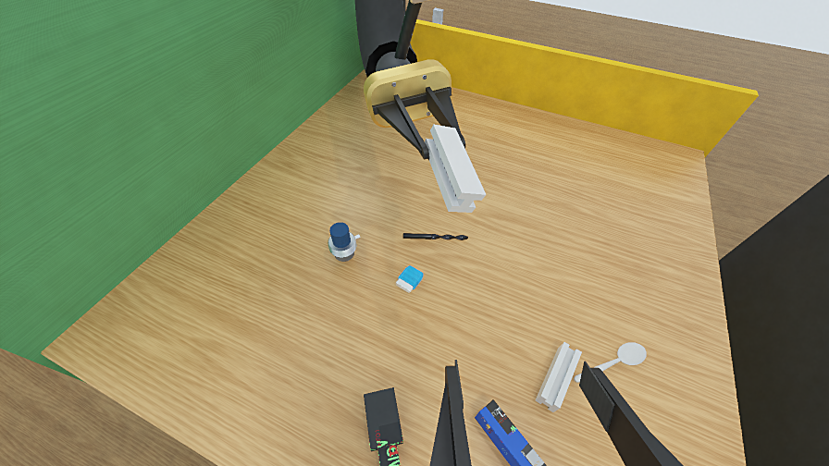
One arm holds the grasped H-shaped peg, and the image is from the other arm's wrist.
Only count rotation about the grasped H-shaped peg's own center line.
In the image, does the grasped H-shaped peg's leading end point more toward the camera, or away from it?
toward

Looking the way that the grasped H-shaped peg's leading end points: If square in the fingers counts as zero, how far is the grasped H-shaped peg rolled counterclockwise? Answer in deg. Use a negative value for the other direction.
26

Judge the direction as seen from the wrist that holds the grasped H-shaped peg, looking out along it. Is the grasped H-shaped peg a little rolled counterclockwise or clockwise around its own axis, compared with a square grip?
counterclockwise

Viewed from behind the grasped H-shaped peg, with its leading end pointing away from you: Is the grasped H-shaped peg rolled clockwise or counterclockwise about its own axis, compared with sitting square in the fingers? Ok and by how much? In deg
counterclockwise, 26°
